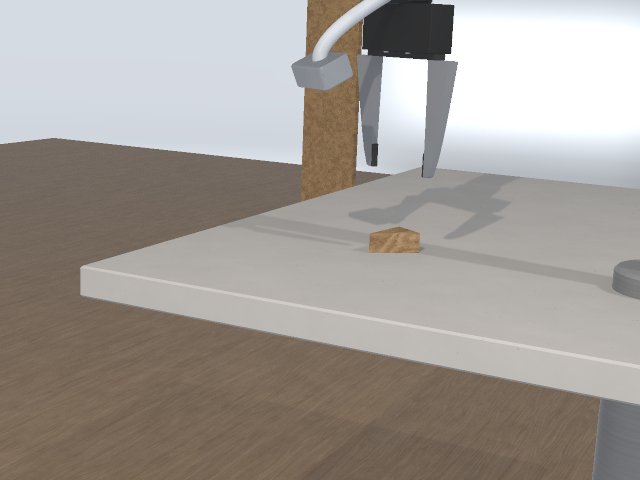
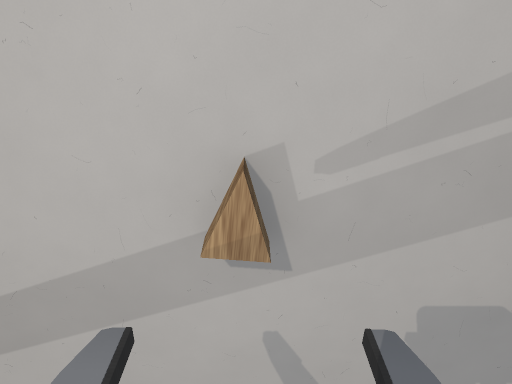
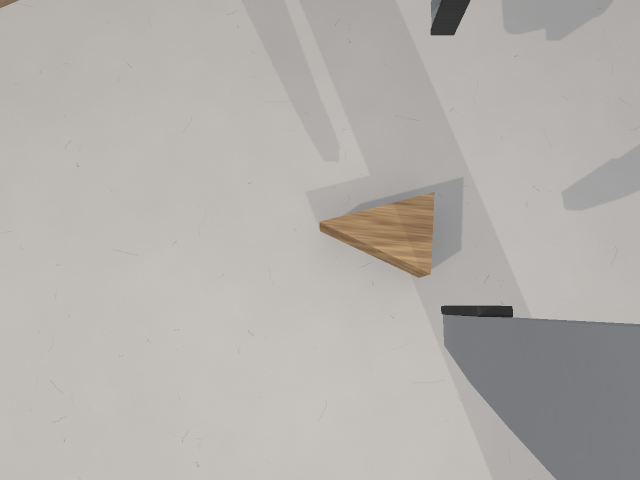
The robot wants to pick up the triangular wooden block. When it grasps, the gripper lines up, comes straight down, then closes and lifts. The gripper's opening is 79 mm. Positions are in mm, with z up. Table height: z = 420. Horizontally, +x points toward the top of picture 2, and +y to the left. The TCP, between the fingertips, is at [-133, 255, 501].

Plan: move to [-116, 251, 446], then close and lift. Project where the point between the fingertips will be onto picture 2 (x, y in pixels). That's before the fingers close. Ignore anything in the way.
[257, 213]

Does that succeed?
No.

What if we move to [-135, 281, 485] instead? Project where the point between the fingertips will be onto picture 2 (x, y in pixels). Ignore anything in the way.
[183, 305]

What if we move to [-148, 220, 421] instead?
[311, 242]
